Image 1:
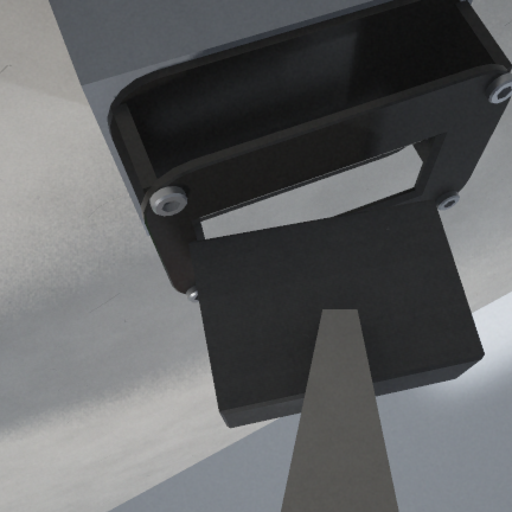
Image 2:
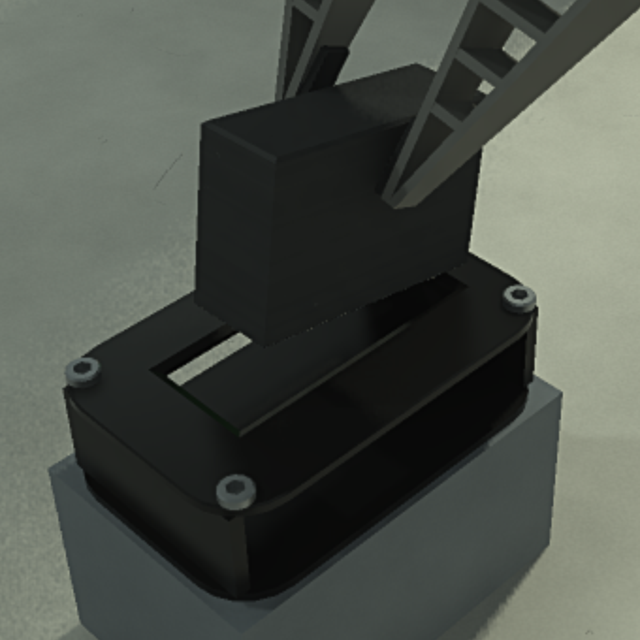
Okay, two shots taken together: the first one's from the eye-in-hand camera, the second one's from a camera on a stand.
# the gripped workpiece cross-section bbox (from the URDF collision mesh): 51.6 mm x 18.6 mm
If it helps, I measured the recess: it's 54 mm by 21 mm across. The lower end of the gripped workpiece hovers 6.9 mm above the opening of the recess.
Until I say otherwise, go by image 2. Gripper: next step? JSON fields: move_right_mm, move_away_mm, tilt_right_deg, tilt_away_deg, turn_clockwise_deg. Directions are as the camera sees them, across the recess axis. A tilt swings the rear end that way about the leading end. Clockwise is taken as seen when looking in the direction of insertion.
{"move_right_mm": -4.3, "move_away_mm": -3.4, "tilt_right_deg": -6, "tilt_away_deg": -9, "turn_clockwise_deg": 0}
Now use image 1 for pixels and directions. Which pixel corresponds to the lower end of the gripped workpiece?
(311, 238)
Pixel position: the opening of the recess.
(321, 206)
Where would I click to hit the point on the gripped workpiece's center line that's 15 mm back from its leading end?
(327, 301)
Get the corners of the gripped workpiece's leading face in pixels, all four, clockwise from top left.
(192, 241), (429, 199), (411, 236), (202, 274)
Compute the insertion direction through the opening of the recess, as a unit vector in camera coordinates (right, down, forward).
[-0.40, -0.86, 0.31]
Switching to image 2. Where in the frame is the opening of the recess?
(314, 326)
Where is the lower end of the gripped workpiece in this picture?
(336, 285)
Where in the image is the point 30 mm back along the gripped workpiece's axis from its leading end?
(349, 135)
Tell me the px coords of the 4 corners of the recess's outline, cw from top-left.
(162, 369), (378, 240), (455, 286), (239, 427)
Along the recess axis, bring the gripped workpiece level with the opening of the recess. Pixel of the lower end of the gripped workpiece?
(337, 313)
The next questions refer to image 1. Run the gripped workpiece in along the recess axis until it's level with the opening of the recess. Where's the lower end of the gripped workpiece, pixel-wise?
(299, 213)
